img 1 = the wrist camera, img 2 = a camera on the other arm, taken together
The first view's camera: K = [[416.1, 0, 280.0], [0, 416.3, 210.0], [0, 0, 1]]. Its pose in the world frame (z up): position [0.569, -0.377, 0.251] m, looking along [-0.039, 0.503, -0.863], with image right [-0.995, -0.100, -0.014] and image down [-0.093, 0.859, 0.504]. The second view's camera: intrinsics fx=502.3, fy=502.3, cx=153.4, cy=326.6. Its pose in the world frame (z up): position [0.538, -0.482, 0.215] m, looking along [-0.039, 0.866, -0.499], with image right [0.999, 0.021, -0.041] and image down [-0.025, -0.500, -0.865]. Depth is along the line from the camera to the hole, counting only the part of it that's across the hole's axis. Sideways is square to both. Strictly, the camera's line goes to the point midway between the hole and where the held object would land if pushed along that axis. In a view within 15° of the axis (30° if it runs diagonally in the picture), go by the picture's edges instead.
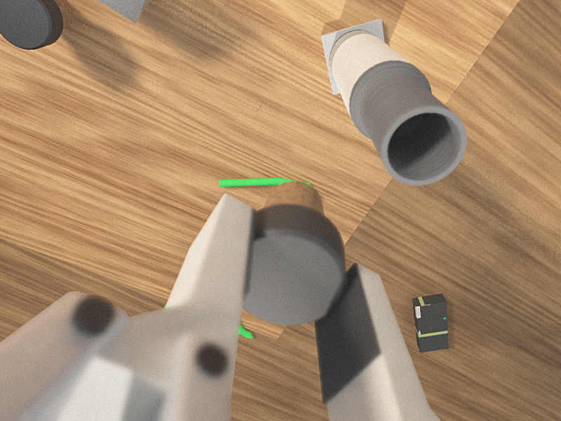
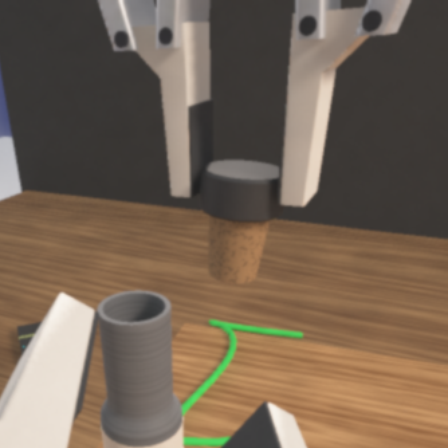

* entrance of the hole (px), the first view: (423, 147)
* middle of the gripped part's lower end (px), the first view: (294, 206)
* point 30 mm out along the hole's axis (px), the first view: (461, 198)
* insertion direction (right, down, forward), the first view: [0.01, -0.50, 0.86]
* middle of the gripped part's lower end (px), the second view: (232, 273)
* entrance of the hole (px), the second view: (134, 306)
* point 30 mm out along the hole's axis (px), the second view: (127, 217)
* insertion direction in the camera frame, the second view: [0.04, 0.87, 0.50]
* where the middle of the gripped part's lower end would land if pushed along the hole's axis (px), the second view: (232, 275)
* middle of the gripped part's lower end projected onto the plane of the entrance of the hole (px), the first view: (294, 204)

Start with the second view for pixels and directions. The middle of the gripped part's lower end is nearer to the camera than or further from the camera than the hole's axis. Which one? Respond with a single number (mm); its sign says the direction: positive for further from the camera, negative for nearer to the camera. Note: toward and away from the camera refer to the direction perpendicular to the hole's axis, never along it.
23.5

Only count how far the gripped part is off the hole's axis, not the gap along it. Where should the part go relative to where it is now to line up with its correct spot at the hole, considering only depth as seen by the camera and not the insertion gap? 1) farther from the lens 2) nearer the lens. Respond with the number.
2

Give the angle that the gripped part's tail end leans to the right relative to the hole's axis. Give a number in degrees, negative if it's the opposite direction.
4

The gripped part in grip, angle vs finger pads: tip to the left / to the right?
left
